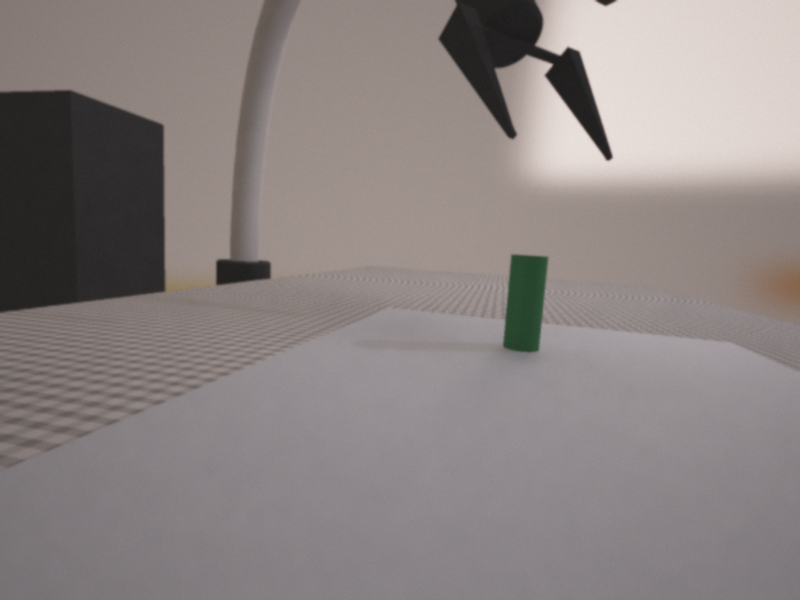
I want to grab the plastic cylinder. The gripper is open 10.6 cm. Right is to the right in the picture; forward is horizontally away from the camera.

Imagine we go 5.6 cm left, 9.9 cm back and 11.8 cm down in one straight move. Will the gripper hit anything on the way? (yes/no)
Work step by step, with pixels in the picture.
Path of the gripper's tip: (565, 149) to (512, 314)
Height above the table: 14.5 cm to 2.7 cm
Nothing is in the way.
Answer: no
